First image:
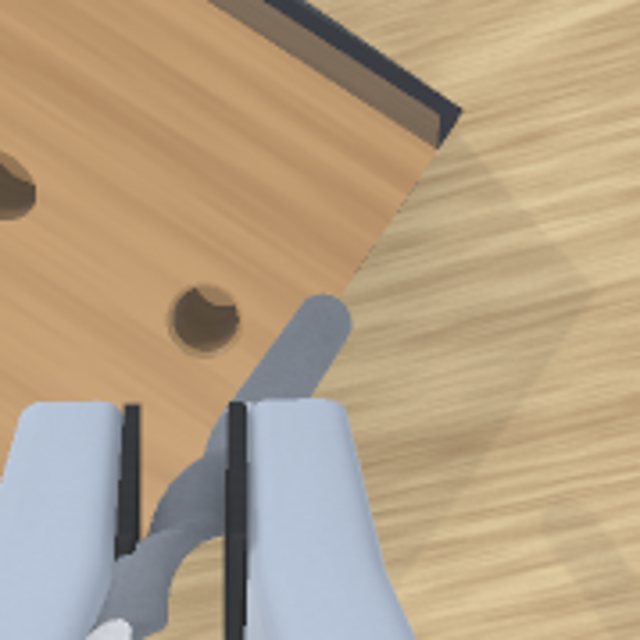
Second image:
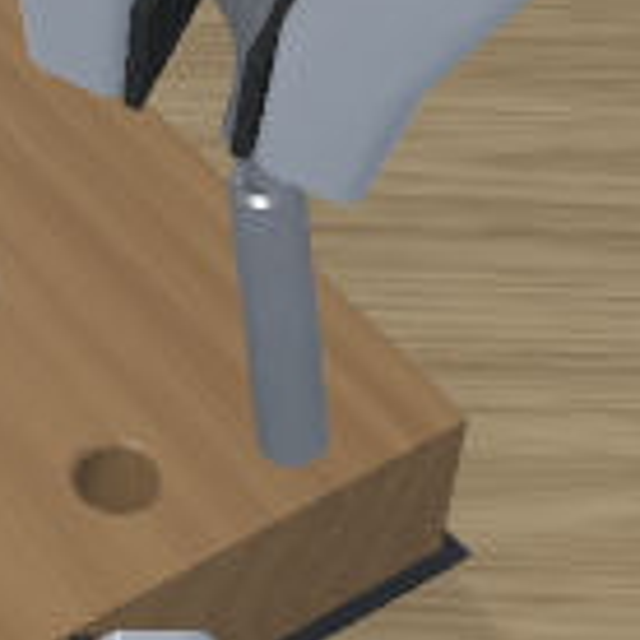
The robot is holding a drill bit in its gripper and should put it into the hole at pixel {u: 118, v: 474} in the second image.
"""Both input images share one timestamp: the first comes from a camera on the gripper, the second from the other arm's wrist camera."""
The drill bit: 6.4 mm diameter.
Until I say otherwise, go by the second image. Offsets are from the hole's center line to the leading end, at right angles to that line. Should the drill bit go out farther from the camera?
Yes
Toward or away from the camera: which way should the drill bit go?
Away from the camera
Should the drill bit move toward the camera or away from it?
away
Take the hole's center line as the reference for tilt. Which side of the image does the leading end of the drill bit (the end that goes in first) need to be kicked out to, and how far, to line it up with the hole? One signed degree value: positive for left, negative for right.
10°
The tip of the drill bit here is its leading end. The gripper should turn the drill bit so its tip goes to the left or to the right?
So the tip goes to the left.
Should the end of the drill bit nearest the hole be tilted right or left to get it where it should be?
left
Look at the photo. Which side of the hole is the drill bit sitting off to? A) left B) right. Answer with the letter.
B
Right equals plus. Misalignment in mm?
15 mm
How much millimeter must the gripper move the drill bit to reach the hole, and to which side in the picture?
15 mm to the left
